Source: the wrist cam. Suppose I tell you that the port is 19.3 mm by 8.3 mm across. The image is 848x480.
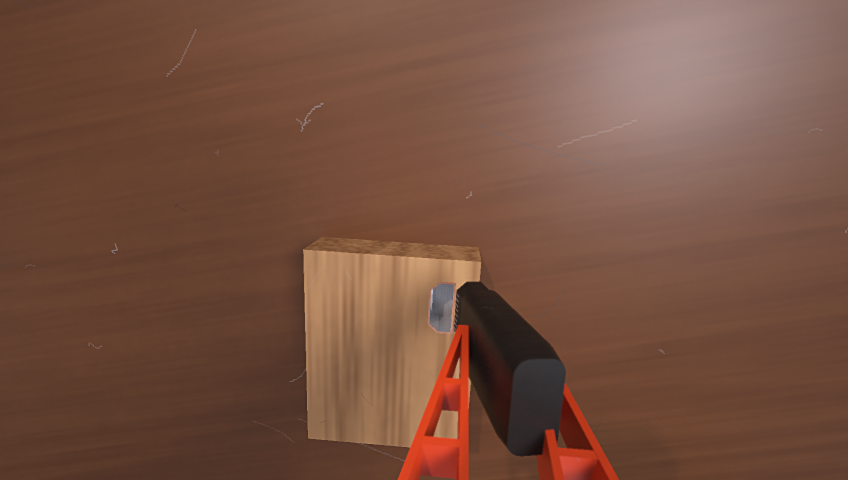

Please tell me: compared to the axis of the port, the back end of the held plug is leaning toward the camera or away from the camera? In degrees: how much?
Toward, 3°
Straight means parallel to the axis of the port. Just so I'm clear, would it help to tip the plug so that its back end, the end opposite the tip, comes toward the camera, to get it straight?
No
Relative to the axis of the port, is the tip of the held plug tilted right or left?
Left
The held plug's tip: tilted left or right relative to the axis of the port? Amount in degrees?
Left, 13°
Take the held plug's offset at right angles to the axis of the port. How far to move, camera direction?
8.6 mm away from the camera.
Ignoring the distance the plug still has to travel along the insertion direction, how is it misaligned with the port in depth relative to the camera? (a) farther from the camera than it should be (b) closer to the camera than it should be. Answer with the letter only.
b
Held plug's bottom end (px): [466, 309]
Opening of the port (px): [441, 307]
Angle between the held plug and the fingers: 23°
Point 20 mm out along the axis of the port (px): [438, 331]
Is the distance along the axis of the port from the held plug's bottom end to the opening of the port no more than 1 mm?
No
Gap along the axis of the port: 21.5 mm
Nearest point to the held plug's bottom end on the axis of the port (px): [438, 333]
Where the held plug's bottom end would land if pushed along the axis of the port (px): [466, 287]
